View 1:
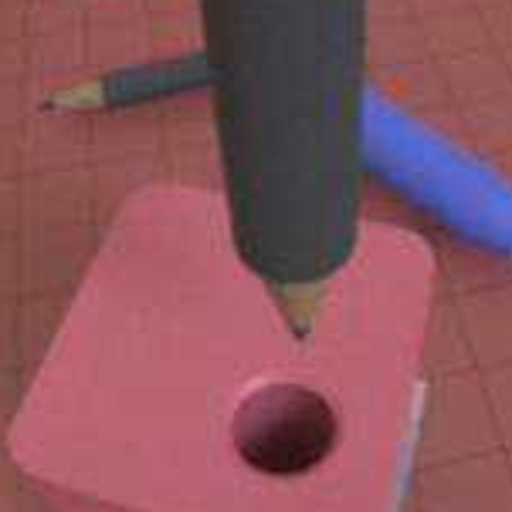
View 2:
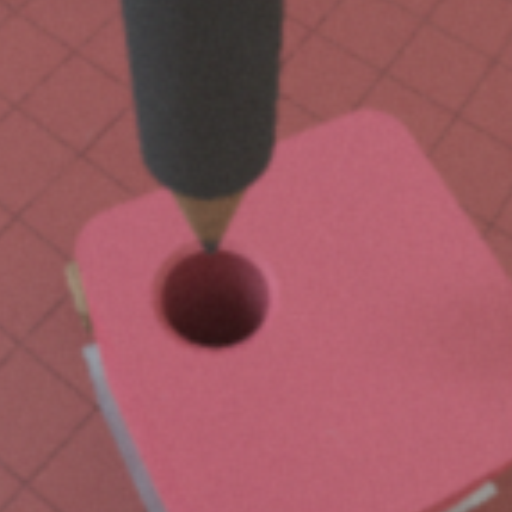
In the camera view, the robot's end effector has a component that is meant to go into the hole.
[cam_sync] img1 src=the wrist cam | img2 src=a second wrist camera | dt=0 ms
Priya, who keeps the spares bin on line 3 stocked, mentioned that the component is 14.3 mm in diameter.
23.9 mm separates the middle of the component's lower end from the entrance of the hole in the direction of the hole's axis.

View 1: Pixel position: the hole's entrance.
(282, 424)
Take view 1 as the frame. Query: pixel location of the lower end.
(300, 337)
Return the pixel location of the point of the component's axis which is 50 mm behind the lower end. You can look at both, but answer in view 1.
(286, 77)
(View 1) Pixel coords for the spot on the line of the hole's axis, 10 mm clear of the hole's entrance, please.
(279, 396)
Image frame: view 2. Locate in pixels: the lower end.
(210, 249)
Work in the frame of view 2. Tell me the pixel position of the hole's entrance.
(215, 294)
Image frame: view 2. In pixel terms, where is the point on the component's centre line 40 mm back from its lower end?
(204, 52)
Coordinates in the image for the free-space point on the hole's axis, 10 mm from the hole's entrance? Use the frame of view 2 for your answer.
(217, 267)
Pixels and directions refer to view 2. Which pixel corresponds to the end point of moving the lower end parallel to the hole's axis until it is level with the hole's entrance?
(207, 317)
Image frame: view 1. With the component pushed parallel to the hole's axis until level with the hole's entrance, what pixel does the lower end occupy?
(305, 412)
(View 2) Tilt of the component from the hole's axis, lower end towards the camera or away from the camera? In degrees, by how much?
towards, 1°
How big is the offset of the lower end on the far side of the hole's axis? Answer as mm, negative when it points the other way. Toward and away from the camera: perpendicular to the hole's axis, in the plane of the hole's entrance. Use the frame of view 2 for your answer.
-4.0
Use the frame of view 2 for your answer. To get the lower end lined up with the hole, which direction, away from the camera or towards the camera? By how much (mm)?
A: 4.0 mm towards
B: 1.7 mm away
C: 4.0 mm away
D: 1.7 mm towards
C
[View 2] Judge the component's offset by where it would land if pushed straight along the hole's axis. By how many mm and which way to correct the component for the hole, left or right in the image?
1.1 mm right
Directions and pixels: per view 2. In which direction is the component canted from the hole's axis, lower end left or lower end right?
right
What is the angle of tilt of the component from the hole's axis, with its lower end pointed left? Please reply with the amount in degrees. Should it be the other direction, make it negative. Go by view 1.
0
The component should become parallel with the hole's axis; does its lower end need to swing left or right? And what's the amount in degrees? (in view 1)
0°
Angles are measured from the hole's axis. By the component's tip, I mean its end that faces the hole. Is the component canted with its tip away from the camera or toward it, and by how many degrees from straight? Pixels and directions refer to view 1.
Tip away from the camera, 2°
